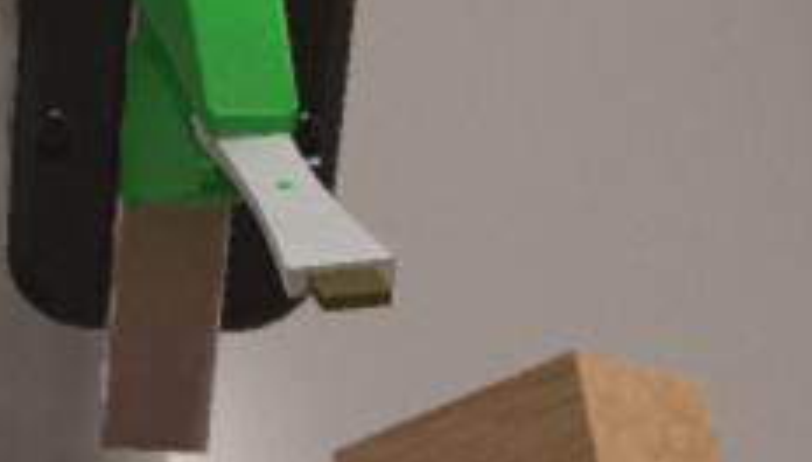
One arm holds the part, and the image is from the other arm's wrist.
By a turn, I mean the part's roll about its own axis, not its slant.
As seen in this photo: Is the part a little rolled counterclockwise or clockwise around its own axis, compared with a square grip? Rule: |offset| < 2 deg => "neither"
Counterclockwise
